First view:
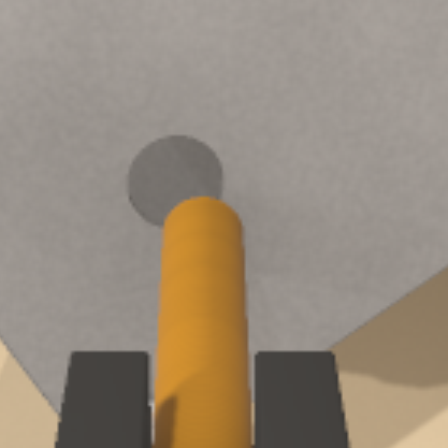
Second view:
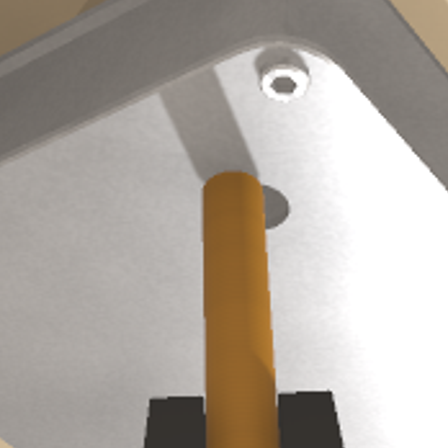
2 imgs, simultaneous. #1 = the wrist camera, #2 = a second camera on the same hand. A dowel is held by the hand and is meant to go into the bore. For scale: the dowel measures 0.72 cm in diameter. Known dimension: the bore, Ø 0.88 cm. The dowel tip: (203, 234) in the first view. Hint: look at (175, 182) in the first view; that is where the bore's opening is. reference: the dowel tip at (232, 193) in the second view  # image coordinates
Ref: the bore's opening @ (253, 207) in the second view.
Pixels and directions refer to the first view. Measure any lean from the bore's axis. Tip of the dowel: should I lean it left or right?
Left.

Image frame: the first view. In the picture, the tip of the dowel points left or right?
right

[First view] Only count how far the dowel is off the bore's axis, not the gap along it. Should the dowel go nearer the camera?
Yes

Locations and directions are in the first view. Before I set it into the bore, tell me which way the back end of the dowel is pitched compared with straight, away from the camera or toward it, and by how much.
Away from the camera by 3°

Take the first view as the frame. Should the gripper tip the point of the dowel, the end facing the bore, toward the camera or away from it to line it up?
Away from it
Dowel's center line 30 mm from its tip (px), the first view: (202, 440)
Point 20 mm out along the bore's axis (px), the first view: (198, 283)
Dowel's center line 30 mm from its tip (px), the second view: (241, 402)
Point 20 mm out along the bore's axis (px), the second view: (241, 345)
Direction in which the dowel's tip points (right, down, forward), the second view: [-0.02, -0.63, 0.78]
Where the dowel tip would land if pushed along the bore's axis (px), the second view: (233, 182)
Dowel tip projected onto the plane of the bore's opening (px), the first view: (201, 226)

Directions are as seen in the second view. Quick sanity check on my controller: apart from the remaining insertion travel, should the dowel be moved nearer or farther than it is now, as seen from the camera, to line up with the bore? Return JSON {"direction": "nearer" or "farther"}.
{"direction": "farther"}
